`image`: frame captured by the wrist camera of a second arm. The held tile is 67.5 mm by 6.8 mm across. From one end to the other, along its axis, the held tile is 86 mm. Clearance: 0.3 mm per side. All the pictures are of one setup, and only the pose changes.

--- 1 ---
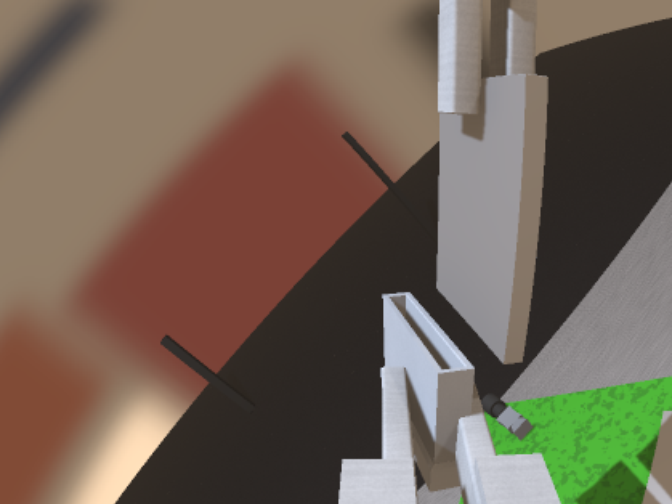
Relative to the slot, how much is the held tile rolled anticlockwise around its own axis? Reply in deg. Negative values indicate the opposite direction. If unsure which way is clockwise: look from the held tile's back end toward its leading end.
-0.7
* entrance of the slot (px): [421, 324]

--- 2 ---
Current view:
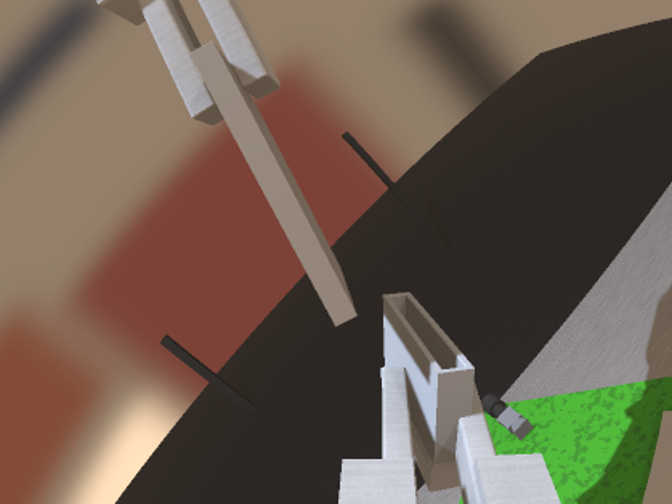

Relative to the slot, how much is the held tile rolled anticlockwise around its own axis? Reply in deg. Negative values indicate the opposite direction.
-3.3
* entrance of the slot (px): [421, 324]

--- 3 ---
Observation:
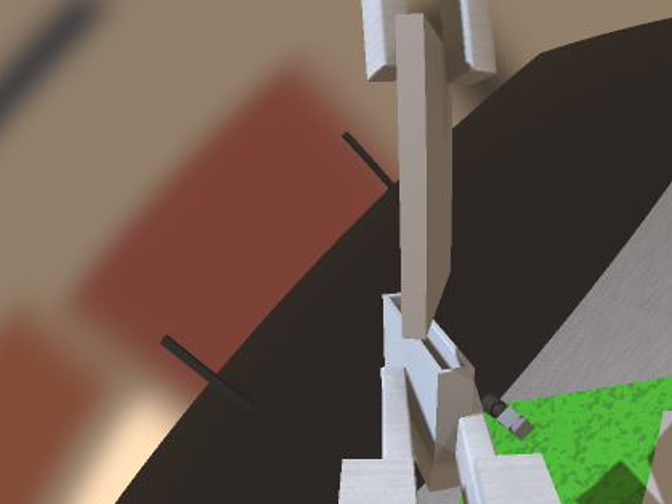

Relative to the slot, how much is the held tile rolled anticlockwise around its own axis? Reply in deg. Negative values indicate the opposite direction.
-26.6
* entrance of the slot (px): [421, 324]

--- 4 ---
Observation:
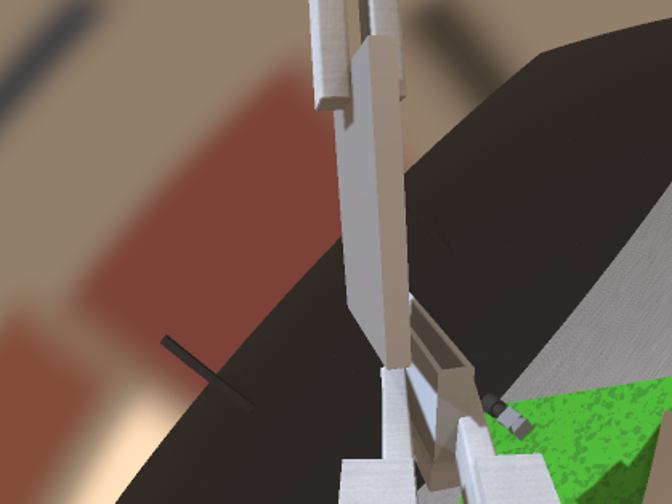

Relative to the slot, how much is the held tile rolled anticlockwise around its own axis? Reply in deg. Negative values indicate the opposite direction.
0.0
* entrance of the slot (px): [421, 324]
